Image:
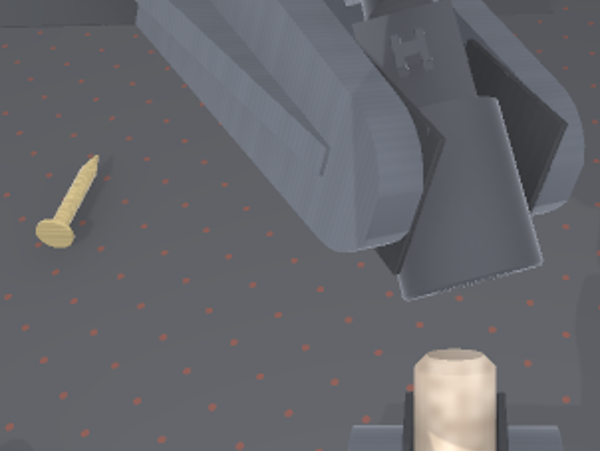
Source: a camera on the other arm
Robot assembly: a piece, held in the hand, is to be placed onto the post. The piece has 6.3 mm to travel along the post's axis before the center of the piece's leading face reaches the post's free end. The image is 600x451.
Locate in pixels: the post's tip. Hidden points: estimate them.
(455, 354)
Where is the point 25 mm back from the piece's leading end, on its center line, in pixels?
(407, 29)
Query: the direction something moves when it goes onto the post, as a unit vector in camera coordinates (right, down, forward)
[0.00, 1.00, -0.09]
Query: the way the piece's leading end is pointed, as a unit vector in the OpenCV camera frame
[0.25, 0.94, -0.22]
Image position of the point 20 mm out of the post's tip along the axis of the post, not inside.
(454, 133)
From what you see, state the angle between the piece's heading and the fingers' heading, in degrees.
38°
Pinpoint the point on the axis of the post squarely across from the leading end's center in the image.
(454, 283)
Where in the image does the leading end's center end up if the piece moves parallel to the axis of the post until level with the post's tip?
(474, 353)
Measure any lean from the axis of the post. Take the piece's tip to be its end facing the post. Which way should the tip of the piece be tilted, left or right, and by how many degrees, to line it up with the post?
Left, 15 degrees
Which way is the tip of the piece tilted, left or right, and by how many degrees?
Right, 15 degrees
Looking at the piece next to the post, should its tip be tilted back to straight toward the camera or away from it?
Its tip should be tilted back away from the camera.
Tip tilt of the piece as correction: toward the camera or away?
As correction, the tip should be tilted 8° away from the camera.
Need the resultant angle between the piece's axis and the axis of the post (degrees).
17°
